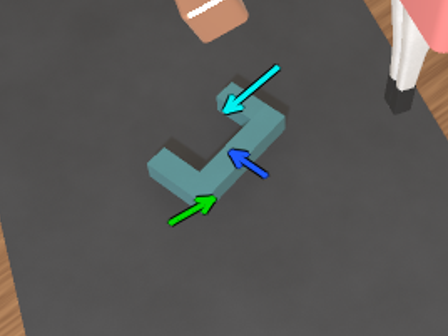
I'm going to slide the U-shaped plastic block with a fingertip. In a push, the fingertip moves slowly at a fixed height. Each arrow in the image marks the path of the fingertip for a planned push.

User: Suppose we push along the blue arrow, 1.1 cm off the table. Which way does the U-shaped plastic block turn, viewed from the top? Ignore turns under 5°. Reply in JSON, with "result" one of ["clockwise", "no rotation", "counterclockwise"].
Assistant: {"result": "no rotation"}
